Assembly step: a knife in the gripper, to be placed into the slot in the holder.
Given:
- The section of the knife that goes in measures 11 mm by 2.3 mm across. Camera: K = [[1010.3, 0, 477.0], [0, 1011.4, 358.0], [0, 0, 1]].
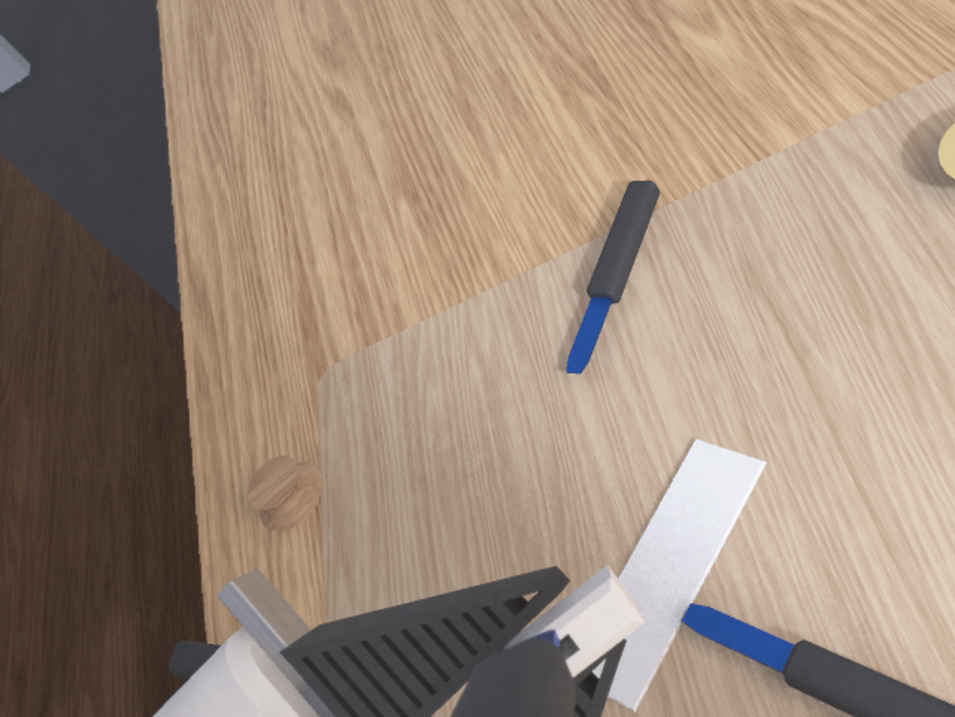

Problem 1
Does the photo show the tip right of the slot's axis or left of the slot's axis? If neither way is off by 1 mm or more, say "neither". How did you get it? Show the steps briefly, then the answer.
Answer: Tip at x=534, y=638, slot at x=550, y=659
Gap along the axis ≈ 0.1 mm
Pushed straight in, it lands at x=534, y=638
Its miss has a component of 15.5 px left
Scale that way ≈ 4.68 px/mm
Offset = 15.5 / 4.68 = 3.3 mm
So: left
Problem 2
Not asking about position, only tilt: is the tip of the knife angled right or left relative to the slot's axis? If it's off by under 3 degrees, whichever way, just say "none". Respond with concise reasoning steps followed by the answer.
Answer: Tip at x=534, y=638
50 mm back along its center line: x=521, y=690
If it were straight, that would be at x=521, y=690
The difference has a component of 0.0 px left
At about 6.04 px/mm, that's 0.0 / 6.04 = 0.0 mm
Its tail end leans asin(0.0 / 50) = 0° that way
So: none
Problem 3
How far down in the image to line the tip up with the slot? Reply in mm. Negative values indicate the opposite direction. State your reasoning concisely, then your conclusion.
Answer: Tip at x=534, y=638, slot at x=550, y=659
Gap along the axis ≈ 0.1 mm
Pushed straight in, it lands at x=534, y=638
Its miss has a component of 20.7 px up in the image
Scale that way ≈ 4.79 px/mm
Offset = 20.7 / 4.79 = 4.3 mm
So: 4.3
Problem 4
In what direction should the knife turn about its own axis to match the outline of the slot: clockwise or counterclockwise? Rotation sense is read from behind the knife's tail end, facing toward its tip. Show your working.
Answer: Across its tip, its midline runs from x=518, y=646 to x=551, y=631
Matched to the slot, that would run from x=520, y=649 to x=549, y=627
So it's rolled about 14° clockwise
So: counterclockwise
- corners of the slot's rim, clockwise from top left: x=520, y=670, x=568, y=633, x=580, y=649, x=532, y=686
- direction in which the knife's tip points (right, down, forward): [0.10, 0.10, 0.99]
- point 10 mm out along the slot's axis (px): x=549, y=669
